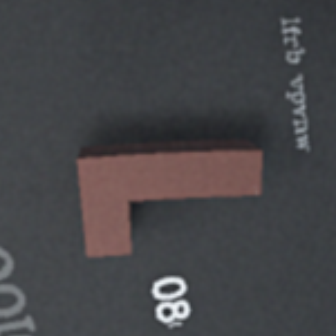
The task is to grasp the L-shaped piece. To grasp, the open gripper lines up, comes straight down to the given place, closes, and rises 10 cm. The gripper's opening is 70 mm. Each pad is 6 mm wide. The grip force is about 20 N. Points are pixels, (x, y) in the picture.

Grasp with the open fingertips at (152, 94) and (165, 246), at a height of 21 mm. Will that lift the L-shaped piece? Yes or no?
Yes
